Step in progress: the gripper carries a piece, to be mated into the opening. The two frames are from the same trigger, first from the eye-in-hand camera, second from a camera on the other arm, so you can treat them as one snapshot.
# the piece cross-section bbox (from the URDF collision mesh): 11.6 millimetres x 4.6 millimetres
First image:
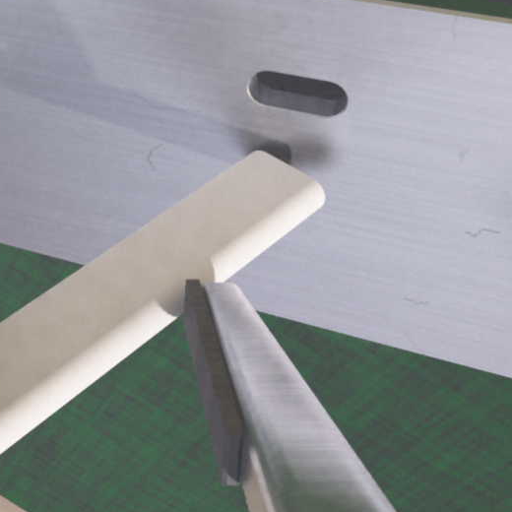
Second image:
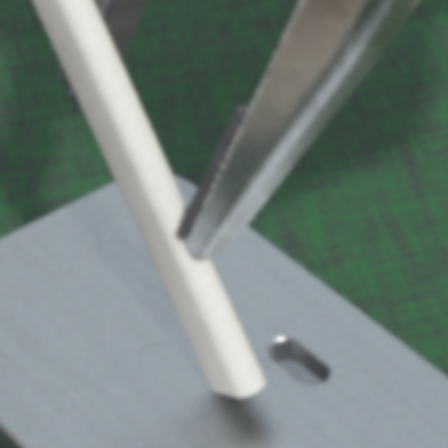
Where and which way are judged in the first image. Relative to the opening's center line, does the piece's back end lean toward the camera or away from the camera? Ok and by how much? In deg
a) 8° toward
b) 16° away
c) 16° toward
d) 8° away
d
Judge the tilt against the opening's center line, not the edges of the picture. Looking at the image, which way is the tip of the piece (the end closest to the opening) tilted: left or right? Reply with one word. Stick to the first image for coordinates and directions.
right
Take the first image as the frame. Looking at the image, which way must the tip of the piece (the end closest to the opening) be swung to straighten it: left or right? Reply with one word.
left
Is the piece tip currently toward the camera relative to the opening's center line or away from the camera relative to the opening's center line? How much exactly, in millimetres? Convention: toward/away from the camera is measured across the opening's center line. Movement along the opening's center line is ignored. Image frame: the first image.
10.5 mm away
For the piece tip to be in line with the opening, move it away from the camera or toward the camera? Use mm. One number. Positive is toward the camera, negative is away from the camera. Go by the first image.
10.5
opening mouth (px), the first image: (296, 94)
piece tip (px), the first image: (286, 178)
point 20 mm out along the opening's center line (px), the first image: (261, 188)
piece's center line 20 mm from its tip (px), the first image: (177, 257)
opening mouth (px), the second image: (298, 361)
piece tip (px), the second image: (238, 385)
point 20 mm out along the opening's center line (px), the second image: (286, 252)
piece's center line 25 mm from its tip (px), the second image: (166, 228)
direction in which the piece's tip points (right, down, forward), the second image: [0.35, 0.91, 0.24]
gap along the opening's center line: 2.7 mm
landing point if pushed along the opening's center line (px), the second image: (240, 400)
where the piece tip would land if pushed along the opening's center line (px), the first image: (290, 166)
